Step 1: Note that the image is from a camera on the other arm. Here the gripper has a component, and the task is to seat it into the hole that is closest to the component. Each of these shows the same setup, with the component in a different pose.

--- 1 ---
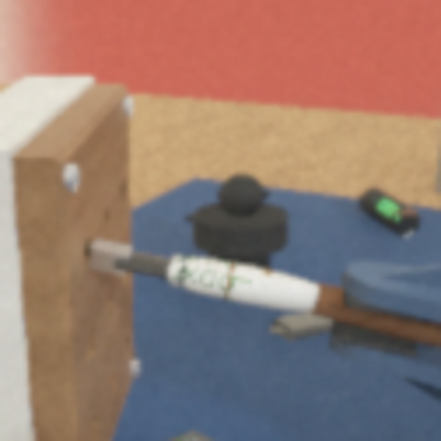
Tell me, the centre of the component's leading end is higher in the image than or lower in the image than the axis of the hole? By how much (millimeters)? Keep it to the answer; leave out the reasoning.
1 mm lower
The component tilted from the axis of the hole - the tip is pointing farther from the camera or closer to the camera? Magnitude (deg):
3 degrees closer
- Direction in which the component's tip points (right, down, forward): [-0.97, -0.21, 0.09]

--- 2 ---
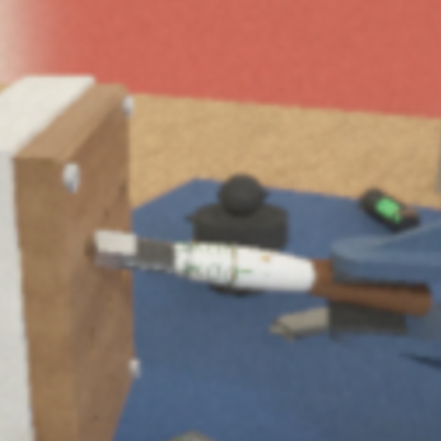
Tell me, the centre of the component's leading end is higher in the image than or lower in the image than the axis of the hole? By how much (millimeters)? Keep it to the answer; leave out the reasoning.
1 mm higher
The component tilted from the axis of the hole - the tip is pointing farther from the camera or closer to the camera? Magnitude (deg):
19 degrees closer
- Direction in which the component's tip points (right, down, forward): [-0.98, -0.11, -0.18]

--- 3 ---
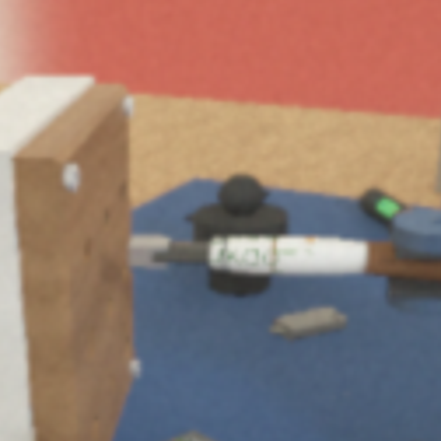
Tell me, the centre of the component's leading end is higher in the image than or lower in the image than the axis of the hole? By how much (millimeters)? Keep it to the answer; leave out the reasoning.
0 mm
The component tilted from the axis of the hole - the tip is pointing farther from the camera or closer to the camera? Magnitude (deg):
0 degrees
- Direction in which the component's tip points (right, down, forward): [-0.99, -0.05, 0.15]

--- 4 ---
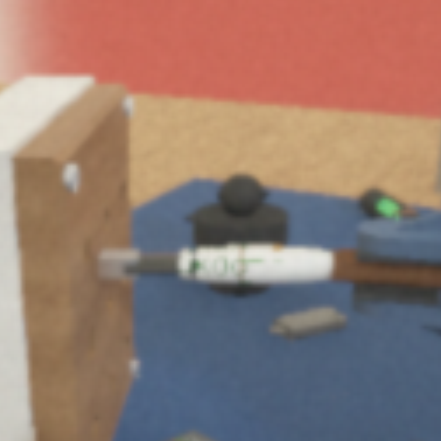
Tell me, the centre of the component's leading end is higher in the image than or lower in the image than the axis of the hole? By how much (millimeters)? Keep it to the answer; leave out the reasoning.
3 mm lower
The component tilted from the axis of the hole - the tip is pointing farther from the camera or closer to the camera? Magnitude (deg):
3 degrees closer
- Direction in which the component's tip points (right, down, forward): [-0.99, -0.02, 0.11]
